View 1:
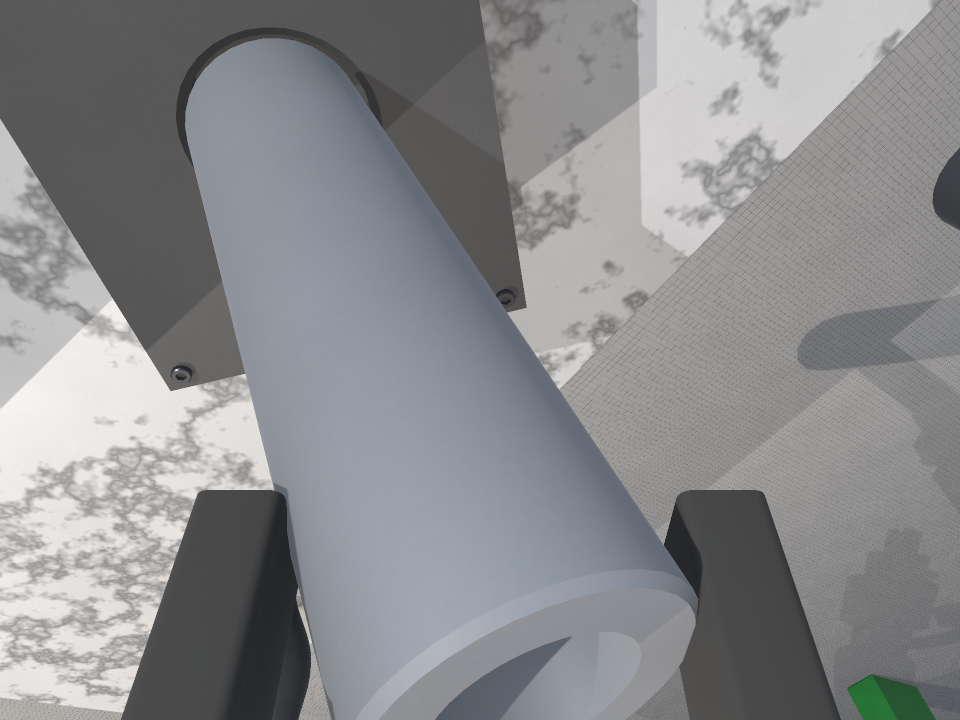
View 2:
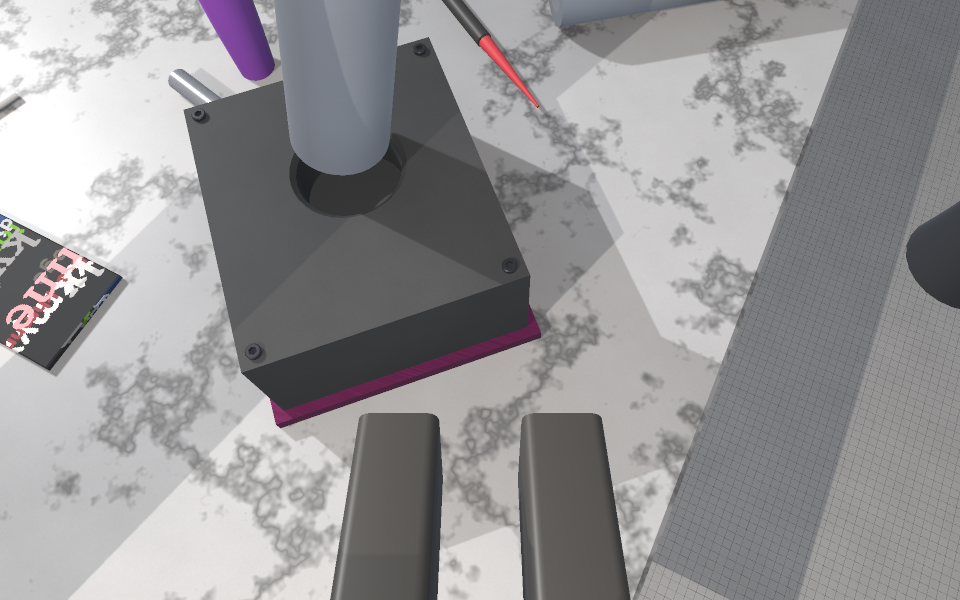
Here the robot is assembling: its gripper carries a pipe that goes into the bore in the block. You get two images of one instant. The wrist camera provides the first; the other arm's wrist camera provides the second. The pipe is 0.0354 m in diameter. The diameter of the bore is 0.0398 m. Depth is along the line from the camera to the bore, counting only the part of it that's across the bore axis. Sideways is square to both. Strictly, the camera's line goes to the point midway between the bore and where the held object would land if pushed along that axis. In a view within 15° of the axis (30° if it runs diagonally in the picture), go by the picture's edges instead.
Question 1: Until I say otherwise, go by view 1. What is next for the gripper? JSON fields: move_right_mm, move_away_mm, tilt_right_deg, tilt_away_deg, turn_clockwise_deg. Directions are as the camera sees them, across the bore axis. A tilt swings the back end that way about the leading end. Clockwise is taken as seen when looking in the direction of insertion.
{"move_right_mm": 1.0, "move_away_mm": 5.9, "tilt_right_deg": -12, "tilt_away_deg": 3, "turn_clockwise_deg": 0}
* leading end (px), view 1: (277, 127)
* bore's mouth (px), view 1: (282, 130)
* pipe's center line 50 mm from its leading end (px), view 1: (335, 257)
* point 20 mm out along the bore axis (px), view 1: (280, 174)
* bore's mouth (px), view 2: (347, 166)
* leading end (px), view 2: (340, 134)
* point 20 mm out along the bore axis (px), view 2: (335, 133)
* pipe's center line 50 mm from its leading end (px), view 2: (338, 27)
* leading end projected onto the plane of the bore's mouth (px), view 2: (347, 153)
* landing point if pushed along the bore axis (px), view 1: (278, 103)
